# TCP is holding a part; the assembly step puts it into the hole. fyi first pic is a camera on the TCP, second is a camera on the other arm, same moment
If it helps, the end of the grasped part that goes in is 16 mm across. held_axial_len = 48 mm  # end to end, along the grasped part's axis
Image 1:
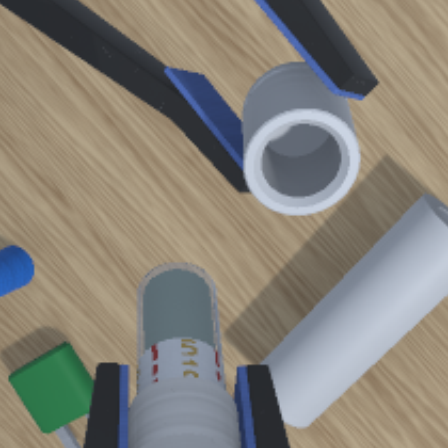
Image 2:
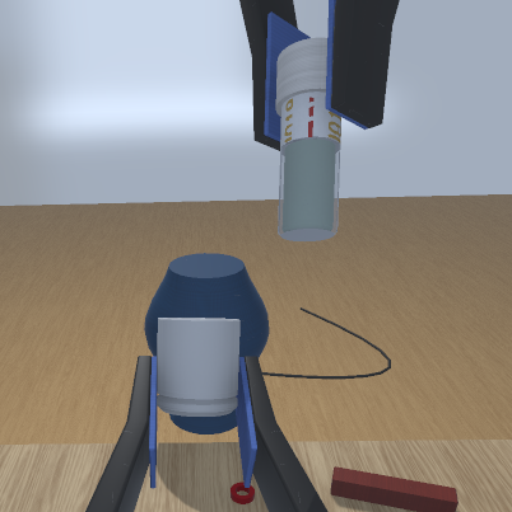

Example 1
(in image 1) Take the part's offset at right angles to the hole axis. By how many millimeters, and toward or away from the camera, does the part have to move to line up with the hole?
14.9 mm toward the camera.
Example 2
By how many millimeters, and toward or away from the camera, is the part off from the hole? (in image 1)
14.9 mm away from the camera.
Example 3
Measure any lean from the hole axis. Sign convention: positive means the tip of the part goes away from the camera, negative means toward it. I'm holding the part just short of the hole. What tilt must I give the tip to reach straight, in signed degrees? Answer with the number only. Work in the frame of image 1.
5
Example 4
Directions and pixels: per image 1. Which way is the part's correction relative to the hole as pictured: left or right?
Right
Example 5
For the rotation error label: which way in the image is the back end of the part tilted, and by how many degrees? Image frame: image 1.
Right, 4°
